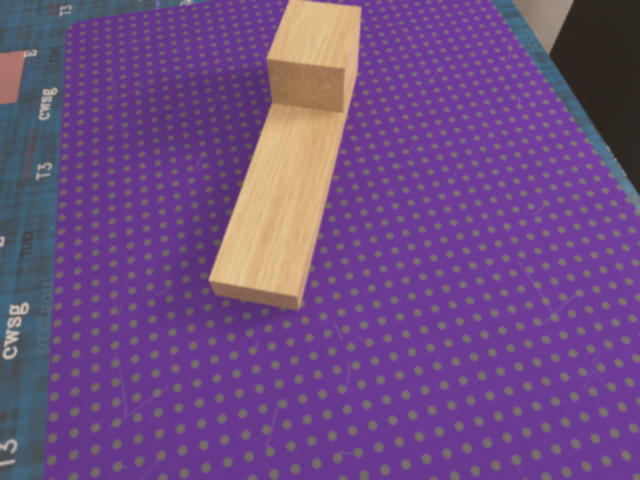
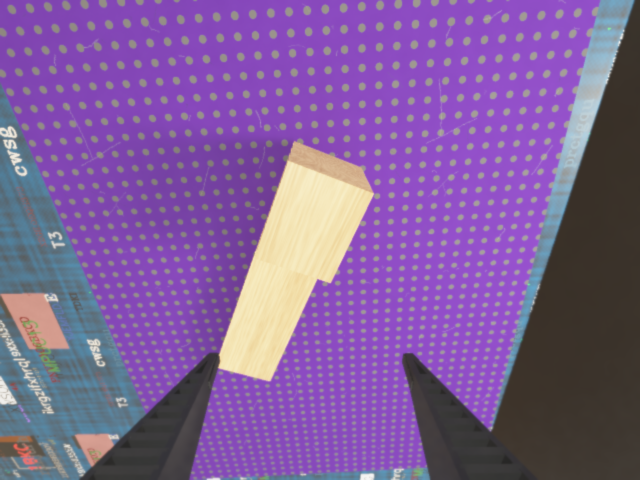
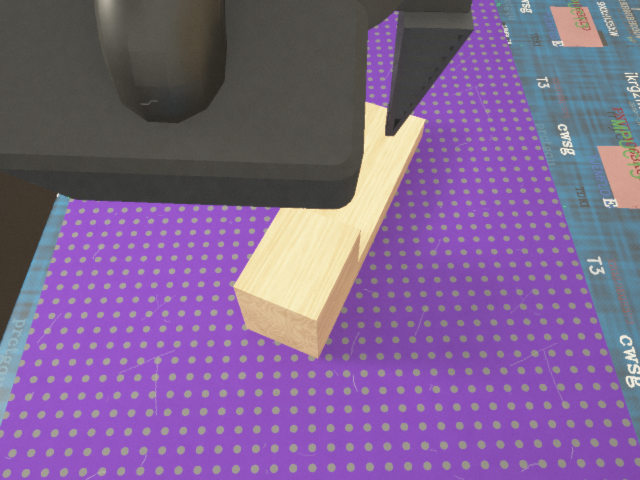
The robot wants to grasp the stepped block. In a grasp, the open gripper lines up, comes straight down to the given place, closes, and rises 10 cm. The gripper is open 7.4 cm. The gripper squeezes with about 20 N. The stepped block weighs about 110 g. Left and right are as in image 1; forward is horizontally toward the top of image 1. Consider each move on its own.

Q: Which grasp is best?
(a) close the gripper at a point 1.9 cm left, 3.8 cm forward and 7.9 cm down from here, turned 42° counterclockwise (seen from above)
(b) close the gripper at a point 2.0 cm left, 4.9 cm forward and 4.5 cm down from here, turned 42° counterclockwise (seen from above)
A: (a)
